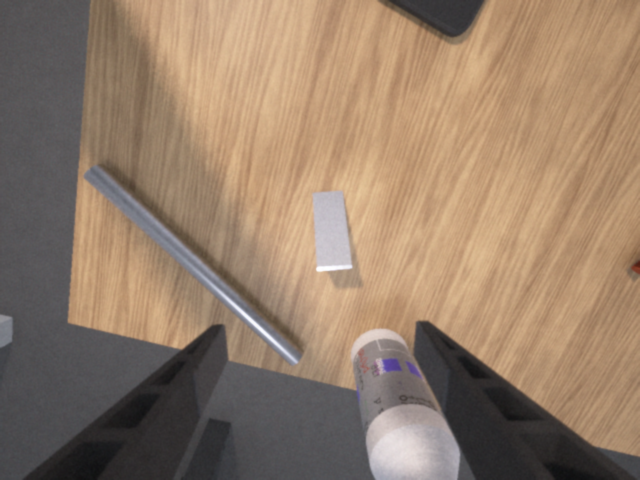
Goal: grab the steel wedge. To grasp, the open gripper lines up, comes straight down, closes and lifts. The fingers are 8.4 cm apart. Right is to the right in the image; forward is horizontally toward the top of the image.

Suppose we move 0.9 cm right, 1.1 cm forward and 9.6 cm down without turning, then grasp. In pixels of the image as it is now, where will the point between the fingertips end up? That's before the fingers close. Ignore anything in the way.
(331, 253)

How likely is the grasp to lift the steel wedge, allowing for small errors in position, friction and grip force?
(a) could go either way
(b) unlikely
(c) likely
c

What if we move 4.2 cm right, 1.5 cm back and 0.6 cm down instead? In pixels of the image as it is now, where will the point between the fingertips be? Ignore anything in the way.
(408, 359)

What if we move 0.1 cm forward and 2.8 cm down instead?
(320, 307)

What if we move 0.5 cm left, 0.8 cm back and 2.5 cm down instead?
(311, 326)

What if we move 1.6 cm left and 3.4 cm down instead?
(291, 304)
